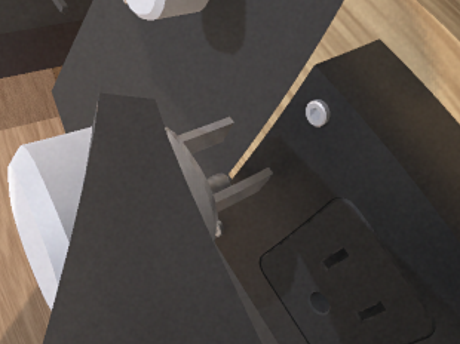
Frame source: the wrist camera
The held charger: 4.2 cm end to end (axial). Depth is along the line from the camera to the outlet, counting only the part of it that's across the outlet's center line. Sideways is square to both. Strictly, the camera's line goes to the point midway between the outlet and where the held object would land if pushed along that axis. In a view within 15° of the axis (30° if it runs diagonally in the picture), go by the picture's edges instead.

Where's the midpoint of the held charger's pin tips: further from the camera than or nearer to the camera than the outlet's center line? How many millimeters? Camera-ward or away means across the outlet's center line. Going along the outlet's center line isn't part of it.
2.0 mm further

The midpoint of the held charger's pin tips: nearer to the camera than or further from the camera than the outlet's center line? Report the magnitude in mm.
2.0 mm further

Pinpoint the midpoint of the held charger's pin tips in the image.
(235, 167)

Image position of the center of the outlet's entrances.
(335, 295)

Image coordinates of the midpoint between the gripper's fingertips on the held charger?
(102, 180)

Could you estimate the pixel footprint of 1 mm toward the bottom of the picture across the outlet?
4.8

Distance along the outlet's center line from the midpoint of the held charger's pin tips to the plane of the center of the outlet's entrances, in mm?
2.6 mm

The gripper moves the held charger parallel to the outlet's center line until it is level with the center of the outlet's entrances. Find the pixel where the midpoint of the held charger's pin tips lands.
(245, 163)
